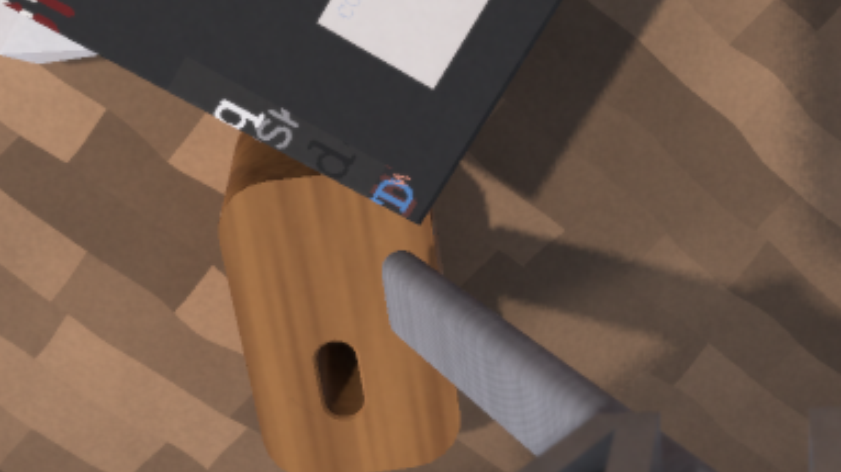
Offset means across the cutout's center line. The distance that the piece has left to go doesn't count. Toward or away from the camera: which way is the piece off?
Toward the camera
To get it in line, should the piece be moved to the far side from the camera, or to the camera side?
To the far side from the camera, 19 mm.
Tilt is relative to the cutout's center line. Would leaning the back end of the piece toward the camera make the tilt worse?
Yes
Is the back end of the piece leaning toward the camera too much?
Yes
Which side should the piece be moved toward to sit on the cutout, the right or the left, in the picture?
left
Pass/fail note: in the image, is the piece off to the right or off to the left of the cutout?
Off to the right
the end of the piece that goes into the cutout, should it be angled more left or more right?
right
